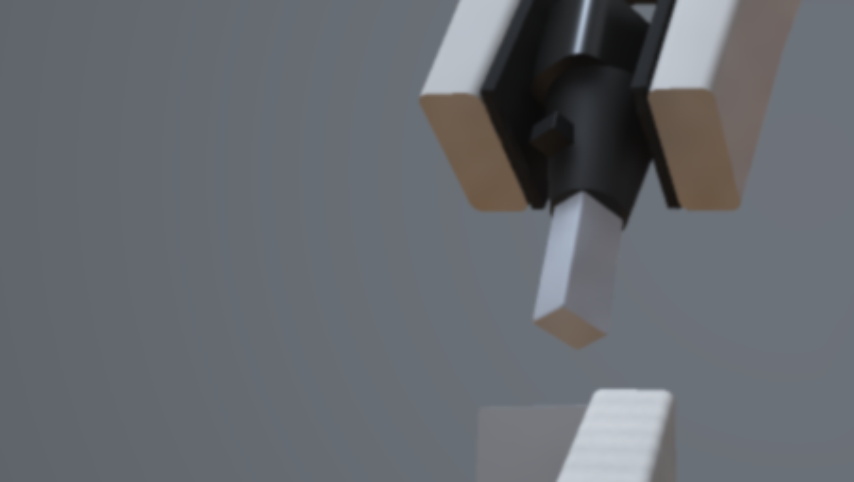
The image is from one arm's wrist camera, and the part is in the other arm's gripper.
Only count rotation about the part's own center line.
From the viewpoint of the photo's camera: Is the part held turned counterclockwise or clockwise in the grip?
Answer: Counterclockwise
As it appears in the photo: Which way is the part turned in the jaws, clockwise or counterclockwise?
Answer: Counterclockwise
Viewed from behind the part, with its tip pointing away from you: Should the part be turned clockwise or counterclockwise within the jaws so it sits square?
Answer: Counterclockwise
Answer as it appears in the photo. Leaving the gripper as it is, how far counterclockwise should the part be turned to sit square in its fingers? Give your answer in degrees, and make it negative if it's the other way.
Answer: -30
